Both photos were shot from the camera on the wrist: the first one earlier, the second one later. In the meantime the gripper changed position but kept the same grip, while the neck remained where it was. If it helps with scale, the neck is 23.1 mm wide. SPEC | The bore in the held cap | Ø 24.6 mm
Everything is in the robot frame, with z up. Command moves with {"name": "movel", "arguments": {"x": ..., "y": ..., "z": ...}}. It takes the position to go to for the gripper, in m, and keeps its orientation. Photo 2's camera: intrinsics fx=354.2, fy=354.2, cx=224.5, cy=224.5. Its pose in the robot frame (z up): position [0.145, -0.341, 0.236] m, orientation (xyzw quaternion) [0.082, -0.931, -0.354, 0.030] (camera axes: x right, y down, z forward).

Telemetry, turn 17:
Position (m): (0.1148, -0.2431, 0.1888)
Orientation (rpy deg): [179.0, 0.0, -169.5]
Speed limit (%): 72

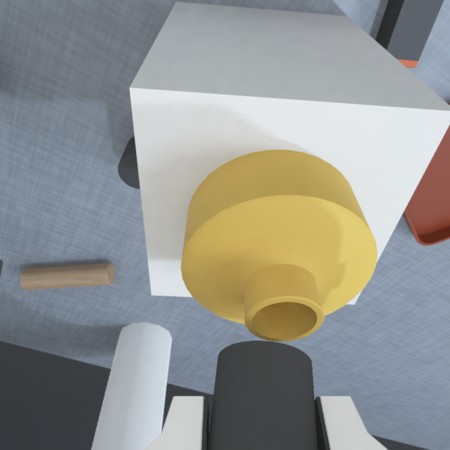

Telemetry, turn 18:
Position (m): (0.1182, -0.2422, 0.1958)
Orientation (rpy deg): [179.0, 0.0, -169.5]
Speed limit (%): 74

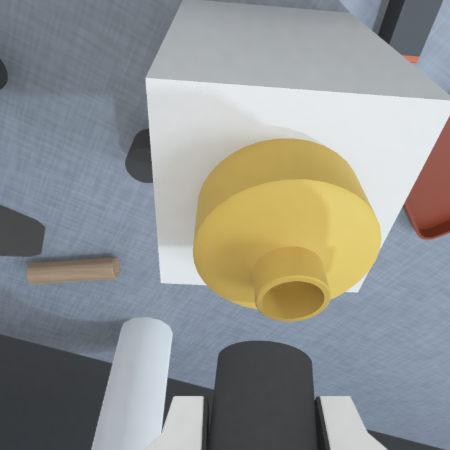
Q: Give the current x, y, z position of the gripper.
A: (0.1182, -0.2422, 0.1958)
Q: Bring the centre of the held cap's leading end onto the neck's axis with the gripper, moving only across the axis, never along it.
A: {"name": "movel", "arguments": {"x": 0.1113, "y": -0.2550, "z": 0.1958}}
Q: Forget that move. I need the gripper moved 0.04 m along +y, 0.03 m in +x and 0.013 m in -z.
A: {"name": "movel", "arguments": {"x": 0.1482, "y": -0.2022, "z": 0.1828}}
